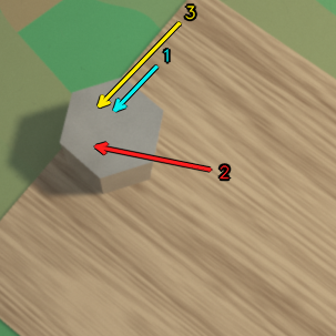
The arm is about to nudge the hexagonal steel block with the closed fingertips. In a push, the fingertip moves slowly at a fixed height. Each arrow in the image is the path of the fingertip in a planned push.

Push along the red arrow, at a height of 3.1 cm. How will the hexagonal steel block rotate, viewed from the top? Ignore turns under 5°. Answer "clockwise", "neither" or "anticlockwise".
clockwise
